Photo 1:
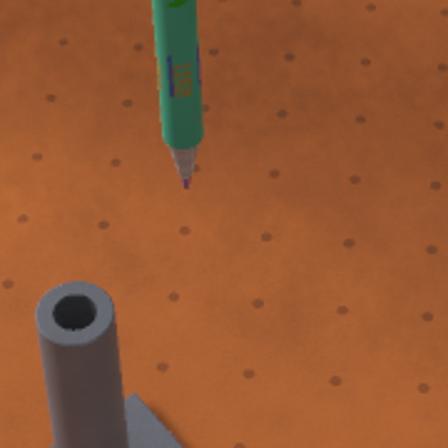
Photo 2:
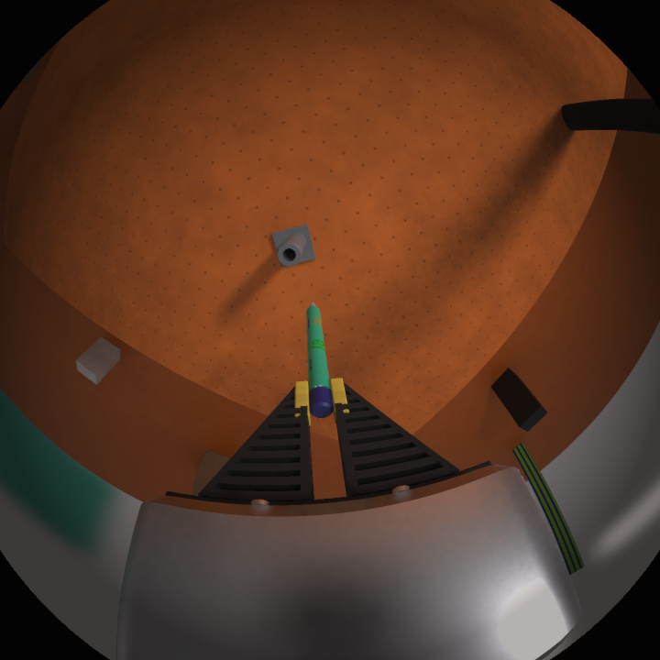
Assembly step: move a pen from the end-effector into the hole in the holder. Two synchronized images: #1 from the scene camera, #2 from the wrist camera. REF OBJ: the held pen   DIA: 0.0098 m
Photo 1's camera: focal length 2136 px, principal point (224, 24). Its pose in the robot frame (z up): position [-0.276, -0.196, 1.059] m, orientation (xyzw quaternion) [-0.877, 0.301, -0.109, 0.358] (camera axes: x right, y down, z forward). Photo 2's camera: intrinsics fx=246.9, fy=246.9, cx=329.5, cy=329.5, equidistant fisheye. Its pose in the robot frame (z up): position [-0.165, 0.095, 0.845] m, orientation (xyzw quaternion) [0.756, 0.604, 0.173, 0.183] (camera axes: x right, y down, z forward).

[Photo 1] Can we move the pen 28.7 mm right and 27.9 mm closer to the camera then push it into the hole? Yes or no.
No. That move goes the wrong way. Tilt the pen's rear end 3 degrees closer to the camera, pivoting on its leading end. Shift the pen 28.7 mm left and 27.9 mm closer to the camera. Then slide it straight in.
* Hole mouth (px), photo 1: (74, 312)
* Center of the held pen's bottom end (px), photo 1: (186, 188)
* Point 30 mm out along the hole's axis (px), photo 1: (64, 231)
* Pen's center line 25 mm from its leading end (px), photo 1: (181, 114)
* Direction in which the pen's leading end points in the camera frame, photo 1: [0.03, 0.73, 0.68]
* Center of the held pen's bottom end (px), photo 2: (312, 301)
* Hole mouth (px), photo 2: (289, 255)
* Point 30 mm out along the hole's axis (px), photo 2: (283, 264)
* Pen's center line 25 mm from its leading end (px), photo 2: (313, 316)
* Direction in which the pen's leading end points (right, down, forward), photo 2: [-0.09, -0.50, 0.86]
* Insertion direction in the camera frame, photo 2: [-0.04, -0.49, 0.87]
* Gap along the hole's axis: 7.0 mm
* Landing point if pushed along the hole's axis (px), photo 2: (312, 298)
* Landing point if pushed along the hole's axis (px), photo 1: (187, 206)
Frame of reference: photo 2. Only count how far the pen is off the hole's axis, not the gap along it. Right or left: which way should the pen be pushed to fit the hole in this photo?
It should be pushed to the left.
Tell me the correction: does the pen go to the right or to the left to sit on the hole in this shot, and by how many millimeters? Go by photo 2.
To the left, 25.7 millimeters
